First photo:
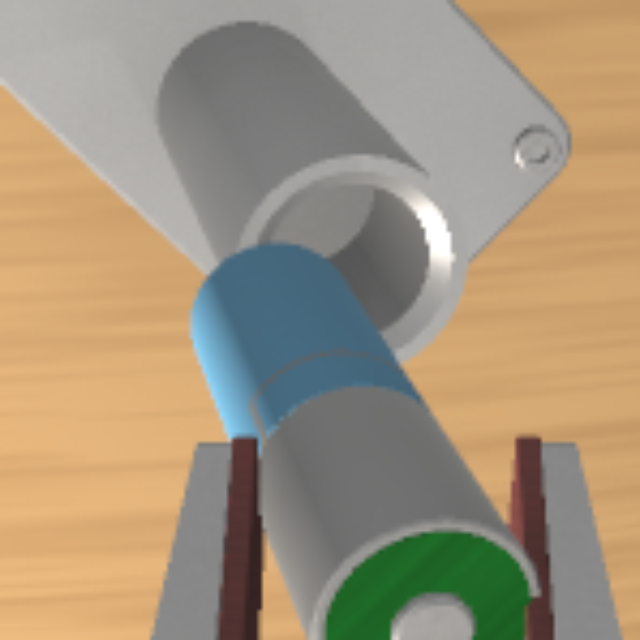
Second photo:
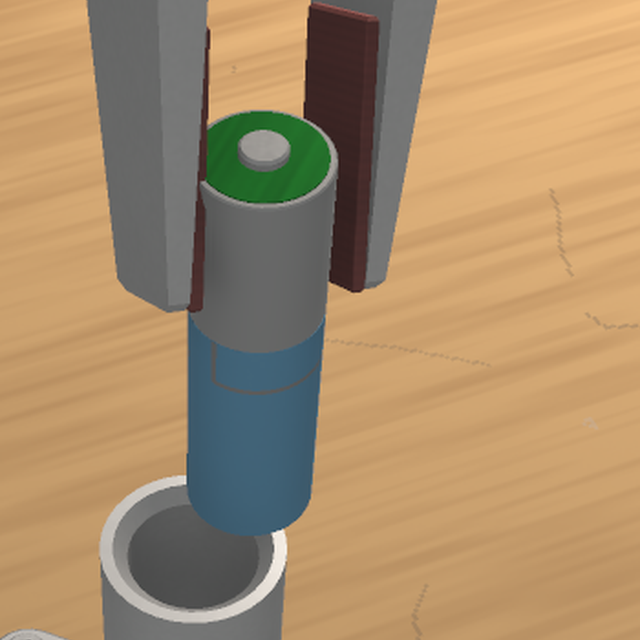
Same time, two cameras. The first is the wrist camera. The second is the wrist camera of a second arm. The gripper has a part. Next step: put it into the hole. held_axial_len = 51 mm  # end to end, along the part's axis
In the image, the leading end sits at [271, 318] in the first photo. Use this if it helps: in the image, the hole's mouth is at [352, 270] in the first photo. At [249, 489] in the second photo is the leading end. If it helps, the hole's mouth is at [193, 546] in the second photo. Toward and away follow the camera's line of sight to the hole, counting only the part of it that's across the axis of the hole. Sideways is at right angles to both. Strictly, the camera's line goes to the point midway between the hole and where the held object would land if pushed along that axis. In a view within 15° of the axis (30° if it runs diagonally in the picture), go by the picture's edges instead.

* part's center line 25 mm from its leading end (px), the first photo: [336, 445]
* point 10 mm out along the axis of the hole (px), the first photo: [380, 311]
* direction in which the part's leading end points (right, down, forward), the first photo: [-0.25, -0.18, 0.95]
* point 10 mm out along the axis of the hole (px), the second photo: [193, 491]
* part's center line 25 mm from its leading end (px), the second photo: [255, 337]
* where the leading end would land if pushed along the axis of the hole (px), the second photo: [248, 509]
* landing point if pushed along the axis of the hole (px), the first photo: [263, 303]
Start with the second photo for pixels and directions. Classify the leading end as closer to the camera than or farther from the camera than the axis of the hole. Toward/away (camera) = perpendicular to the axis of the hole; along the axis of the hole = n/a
farther
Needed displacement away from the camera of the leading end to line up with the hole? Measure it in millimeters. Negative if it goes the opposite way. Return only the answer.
-6
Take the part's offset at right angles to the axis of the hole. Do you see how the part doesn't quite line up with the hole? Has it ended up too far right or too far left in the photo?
It's ended up too far right.
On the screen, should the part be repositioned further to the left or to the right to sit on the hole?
It should be repositioned further to the left.
